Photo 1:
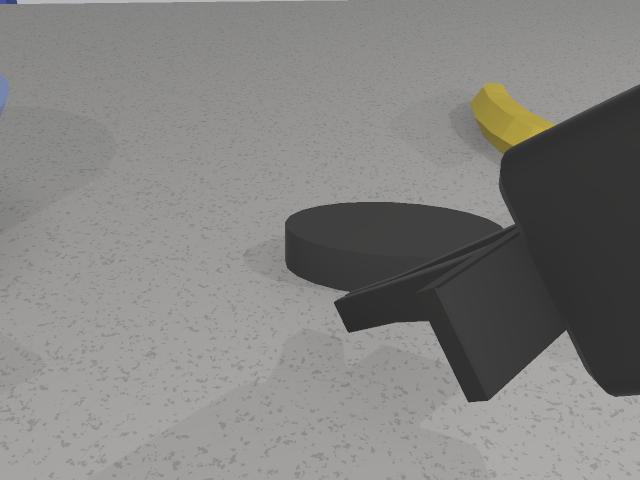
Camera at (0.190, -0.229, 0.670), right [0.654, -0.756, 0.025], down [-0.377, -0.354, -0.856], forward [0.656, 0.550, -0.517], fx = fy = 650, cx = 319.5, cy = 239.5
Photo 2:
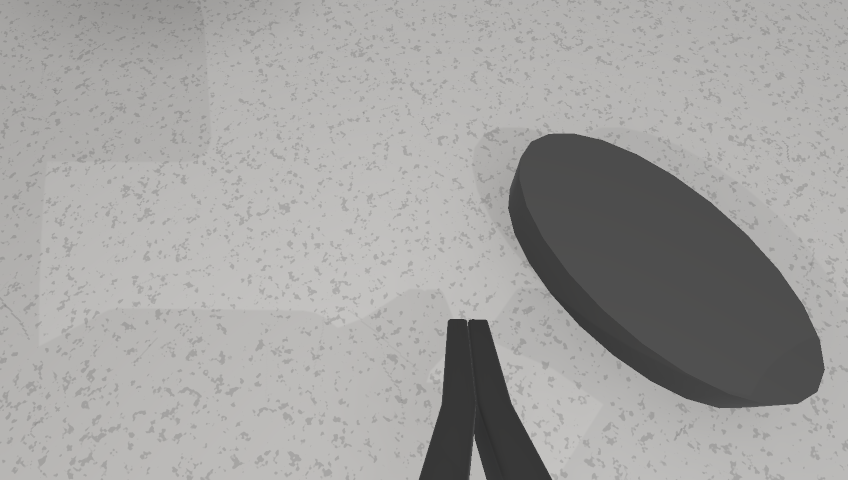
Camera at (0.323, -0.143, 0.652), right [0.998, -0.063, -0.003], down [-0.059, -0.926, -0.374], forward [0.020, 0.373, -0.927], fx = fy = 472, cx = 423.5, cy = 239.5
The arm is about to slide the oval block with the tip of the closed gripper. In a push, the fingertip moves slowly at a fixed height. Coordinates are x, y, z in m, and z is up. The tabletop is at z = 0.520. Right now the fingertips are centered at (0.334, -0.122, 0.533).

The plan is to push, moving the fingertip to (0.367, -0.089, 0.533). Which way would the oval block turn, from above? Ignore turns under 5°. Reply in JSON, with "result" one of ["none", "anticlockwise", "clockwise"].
{"result": "clockwise"}

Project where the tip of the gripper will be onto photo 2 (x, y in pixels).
(572, 210)

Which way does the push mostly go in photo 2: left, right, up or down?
up

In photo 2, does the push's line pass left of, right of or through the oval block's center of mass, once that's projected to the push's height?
Left of it

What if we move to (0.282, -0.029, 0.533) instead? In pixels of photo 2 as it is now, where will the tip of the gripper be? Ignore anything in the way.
(276, 56)

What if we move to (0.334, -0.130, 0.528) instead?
(467, 371)
